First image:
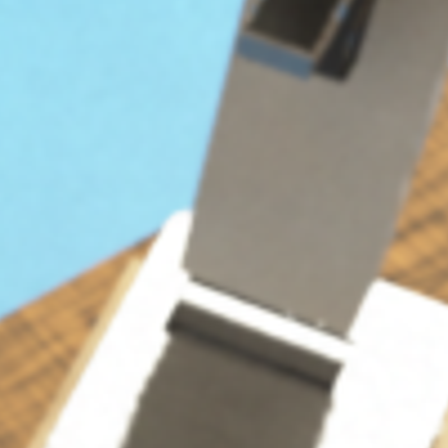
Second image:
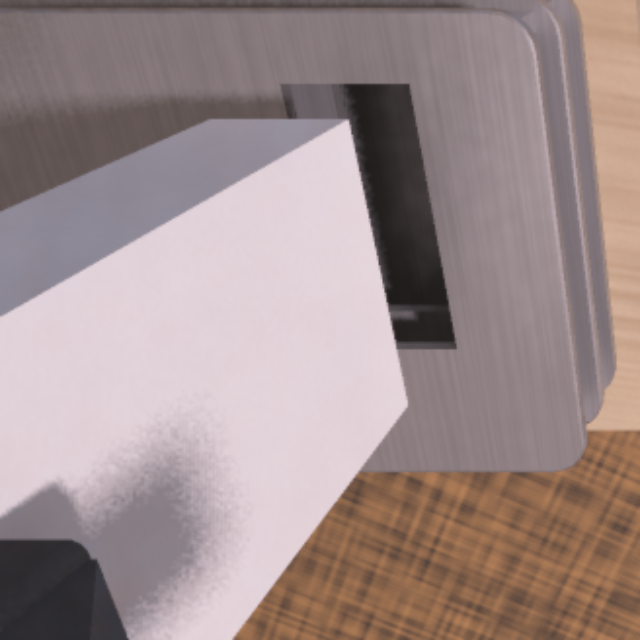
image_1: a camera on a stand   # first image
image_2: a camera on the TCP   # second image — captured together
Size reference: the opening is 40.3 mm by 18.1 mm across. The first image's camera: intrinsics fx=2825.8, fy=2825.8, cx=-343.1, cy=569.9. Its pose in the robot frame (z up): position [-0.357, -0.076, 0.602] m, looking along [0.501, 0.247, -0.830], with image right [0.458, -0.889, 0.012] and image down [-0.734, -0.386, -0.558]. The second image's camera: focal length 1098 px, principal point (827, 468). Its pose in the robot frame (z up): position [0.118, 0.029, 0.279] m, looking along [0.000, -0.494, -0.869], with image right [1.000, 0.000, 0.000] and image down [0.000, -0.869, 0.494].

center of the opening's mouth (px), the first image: (258, 336)
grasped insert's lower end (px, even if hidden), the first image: (275, 279)
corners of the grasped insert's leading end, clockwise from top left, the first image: (206, 225), (369, 287), (345, 335), (181, 272)
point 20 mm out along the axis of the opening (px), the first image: (276, 277)
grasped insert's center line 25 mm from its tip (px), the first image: (298, 201)
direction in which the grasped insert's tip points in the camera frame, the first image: [-0.01, 0.56, 0.83]
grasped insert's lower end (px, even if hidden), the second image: (319, 268)
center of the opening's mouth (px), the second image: (374, 224)
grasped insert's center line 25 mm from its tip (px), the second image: (230, 342)
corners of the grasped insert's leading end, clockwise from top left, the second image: (226, 127), (344, 127), (401, 393), (297, 393)
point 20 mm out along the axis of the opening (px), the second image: (320, 270)
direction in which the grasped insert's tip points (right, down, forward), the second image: [0.00, -0.49, 0.87]
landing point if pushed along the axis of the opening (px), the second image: (372, 224)
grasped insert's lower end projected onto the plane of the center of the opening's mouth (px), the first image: (257, 337)
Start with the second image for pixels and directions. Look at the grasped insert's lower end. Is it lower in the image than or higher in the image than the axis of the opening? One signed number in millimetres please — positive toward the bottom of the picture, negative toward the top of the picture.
0.0
